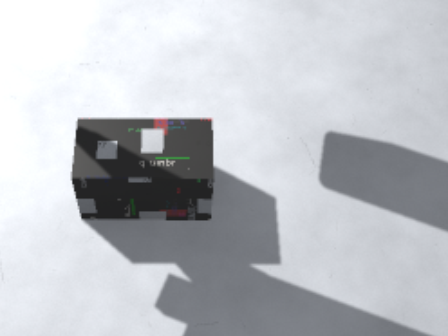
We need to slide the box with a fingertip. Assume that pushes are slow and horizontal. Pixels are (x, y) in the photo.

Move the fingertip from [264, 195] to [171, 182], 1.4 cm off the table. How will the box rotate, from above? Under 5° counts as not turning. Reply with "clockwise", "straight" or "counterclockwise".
straight

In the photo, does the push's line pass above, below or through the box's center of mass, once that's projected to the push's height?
Through it

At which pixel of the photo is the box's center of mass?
[145, 170]
